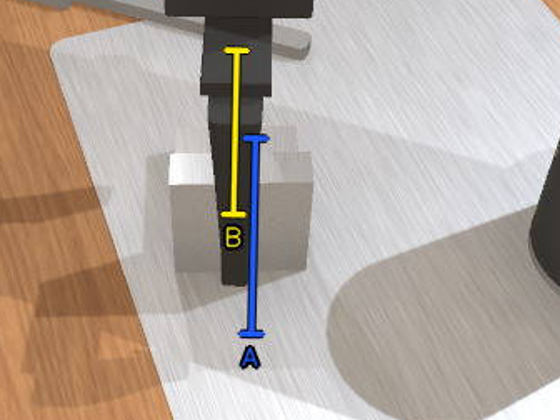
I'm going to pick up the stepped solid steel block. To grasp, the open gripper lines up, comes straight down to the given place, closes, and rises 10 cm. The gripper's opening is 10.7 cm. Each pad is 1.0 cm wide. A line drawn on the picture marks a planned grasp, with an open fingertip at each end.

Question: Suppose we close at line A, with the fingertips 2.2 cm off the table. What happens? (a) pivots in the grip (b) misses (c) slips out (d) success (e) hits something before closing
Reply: d
